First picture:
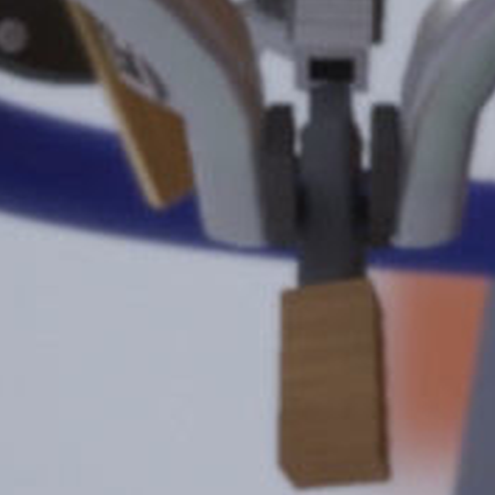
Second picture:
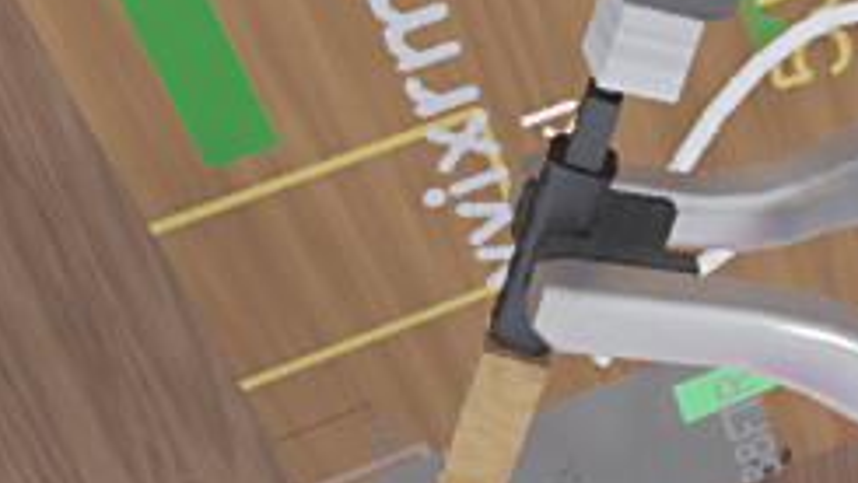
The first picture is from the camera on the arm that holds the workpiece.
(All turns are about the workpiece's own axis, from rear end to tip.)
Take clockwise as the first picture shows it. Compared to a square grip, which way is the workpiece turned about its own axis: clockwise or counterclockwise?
counterclockwise

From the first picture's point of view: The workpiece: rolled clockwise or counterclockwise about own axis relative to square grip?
counterclockwise
